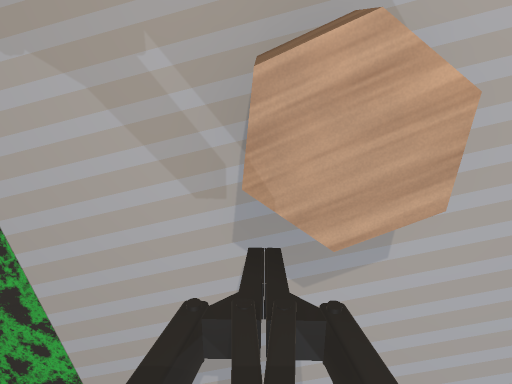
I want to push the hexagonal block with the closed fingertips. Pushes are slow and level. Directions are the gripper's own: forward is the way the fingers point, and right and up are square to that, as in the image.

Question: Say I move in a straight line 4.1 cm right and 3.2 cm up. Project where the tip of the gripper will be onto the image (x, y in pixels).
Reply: (377, 190)

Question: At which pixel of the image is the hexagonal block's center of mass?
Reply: (344, 128)

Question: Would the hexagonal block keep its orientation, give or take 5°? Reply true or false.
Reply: false

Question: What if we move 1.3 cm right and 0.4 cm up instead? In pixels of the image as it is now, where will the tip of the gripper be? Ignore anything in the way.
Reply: (299, 254)

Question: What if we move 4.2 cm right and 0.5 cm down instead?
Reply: (369, 277)
